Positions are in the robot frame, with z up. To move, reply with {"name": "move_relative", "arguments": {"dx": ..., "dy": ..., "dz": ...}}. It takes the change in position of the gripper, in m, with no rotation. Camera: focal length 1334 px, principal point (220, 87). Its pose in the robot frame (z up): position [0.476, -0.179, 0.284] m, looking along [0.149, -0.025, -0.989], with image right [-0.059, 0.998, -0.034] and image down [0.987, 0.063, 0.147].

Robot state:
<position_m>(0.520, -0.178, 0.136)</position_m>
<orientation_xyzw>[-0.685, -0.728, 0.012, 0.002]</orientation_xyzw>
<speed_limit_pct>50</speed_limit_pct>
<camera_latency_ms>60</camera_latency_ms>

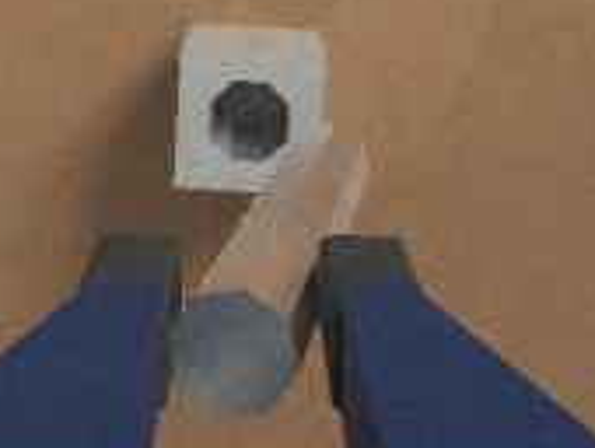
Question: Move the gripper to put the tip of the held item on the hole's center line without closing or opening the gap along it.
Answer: {"name": "move_relative", "arguments": {"dx": -0.002, "dy": -0.014, "dz": 0.000}}
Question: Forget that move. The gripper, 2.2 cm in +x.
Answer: {"name": "move_relative", "arguments": {"dx": 0.022, "dy": 0.000, "dz": 0.000}}
